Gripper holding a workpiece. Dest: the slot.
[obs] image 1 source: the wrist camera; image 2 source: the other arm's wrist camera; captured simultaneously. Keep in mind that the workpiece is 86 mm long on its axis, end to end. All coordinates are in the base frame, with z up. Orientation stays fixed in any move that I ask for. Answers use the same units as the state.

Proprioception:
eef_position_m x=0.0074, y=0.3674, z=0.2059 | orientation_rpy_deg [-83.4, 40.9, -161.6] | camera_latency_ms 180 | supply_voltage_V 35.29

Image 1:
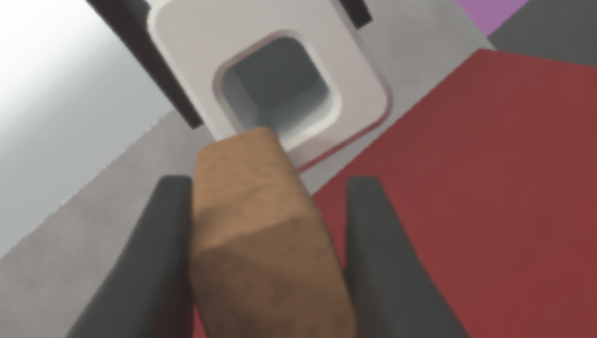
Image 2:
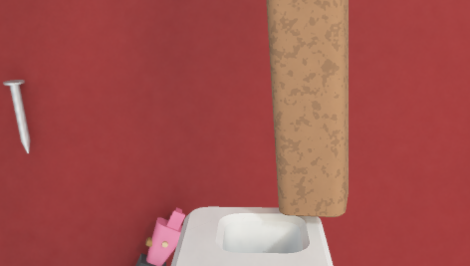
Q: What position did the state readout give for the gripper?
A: x=0.0074, y=0.3674, z=0.2059
